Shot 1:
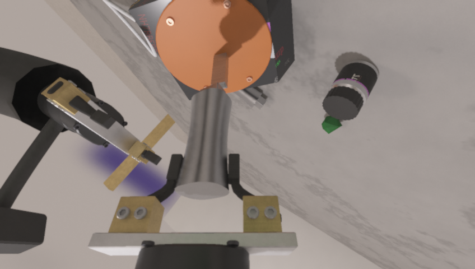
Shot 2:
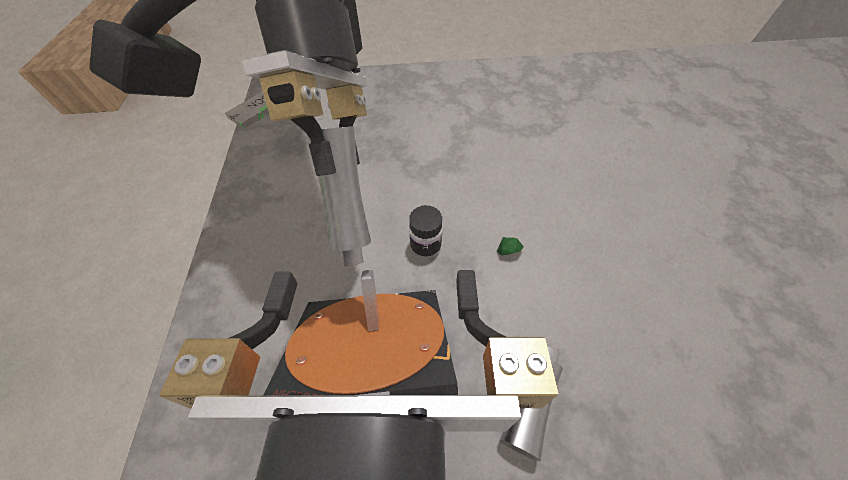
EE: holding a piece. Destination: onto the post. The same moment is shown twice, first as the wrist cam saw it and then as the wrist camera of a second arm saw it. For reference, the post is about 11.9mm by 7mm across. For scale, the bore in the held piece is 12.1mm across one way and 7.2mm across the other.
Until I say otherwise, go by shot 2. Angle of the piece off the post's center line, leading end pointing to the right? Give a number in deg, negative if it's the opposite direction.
1

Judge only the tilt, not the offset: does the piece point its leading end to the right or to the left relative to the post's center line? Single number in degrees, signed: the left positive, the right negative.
-1

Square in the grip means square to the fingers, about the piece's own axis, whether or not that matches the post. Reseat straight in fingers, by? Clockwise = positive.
+28°

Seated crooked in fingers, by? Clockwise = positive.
-28°

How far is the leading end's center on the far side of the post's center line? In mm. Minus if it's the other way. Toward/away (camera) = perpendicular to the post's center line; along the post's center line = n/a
-0.7

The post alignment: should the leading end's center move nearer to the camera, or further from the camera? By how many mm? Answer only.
further, 0.7 mm

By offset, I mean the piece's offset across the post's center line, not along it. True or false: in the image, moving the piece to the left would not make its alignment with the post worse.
False

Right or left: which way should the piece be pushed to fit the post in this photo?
It should be pushed to the right.

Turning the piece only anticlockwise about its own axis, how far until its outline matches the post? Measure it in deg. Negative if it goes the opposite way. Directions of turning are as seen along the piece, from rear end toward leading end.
-13

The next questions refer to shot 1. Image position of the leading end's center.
[212, 90]

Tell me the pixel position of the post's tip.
[219, 87]

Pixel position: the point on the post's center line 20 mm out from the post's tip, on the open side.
[217, 106]

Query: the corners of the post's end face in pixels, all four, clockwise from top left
[212, 86], [223, 84], [225, 88], [214, 90]

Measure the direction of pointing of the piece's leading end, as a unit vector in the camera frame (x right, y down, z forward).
[0.01, -0.82, 0.57]

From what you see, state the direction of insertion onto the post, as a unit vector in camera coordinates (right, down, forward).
[0.00, -0.83, 0.56]

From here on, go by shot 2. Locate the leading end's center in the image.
[352, 260]

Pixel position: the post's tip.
[366, 273]

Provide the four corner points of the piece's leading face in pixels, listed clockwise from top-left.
[342, 257], [360, 253], [363, 263], [344, 266]

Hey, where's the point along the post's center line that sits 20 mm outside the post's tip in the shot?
[362, 243]

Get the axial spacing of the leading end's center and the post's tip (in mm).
10.6 mm

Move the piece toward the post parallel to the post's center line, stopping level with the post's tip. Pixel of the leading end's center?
[355, 275]

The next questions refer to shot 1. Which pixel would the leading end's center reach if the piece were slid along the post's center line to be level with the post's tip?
[213, 81]

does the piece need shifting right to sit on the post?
yes
